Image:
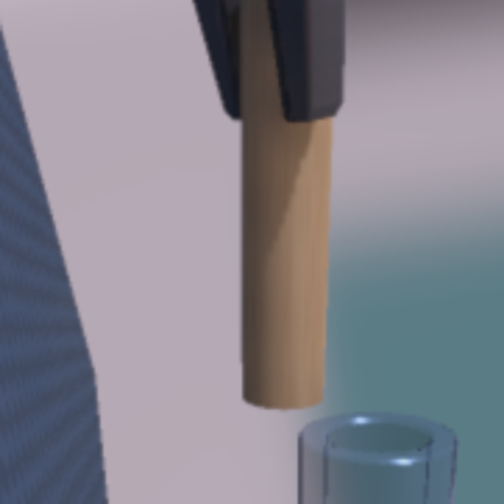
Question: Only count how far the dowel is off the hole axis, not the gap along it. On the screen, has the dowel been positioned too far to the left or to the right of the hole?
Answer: It has been positioned too far to the left.
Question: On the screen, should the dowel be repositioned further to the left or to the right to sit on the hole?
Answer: It should be repositioned further to the right.
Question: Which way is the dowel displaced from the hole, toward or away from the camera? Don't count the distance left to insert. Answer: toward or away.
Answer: away
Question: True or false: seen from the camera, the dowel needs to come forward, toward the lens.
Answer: True
